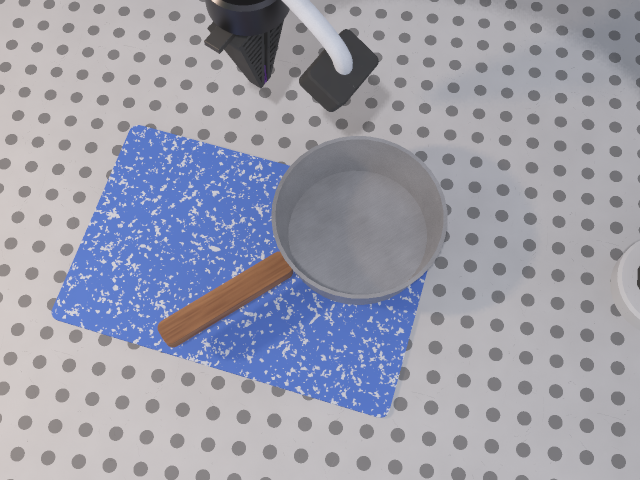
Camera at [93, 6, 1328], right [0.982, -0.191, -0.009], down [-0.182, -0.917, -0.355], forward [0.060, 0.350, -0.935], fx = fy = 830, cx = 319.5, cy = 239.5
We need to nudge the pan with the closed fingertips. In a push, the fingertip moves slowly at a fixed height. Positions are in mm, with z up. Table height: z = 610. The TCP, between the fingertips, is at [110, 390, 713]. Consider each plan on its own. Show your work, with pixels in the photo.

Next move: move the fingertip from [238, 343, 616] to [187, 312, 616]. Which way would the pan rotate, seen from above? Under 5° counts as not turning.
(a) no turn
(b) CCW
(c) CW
Center of mass: [350, 232]
Path: [408, 152] to [362, 192]
Looking along the push, its line passes 25 mm right of the center of mass.
Pushing on the right turns it counterclockwise.
Answer: b

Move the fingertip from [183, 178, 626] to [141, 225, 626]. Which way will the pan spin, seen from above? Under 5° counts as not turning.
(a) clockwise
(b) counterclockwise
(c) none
Center of mass: [350, 232]
Path: [391, 326] to [333, 285]
Looking along the push, its line passes 49 mm left of the center of mass.
Pushing on the left turns it clockwise.
Answer: a

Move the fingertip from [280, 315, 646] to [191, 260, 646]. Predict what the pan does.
Center of mass: [350, 232]
Path: [462, 157] to [380, 229]
Looking along the push, its line passes 21 mm left of the center of mass.
Pushing on the left turns it clockwise.
Answer: It slides, and turns clockwise by about 15° (seen from above).

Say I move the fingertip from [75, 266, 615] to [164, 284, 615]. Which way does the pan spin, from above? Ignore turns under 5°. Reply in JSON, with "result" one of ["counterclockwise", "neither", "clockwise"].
Center of mass: [350, 232]
Path: [253, 260] to [344, 224]
Looking along the push, its line passes 14 mm left of the center of mass.
Pushing on the left turns it clockwise.
Answer: {"result": "clockwise"}

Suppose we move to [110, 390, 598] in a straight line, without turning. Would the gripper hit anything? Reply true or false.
Path of the gripper's tip: [260, 79] to [269, 141]
Height above the table: 103 mm to -12 mm
After 104 mm, a finger hits the table at [273, 139].
Answer: true
